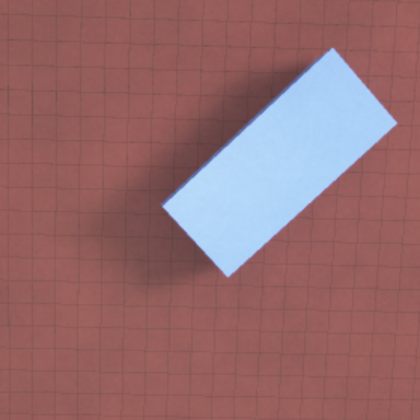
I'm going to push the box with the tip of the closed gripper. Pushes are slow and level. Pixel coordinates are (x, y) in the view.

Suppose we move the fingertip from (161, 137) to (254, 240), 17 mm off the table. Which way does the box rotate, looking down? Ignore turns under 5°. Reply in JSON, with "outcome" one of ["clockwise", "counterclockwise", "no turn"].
{"outcome": "counterclockwise"}
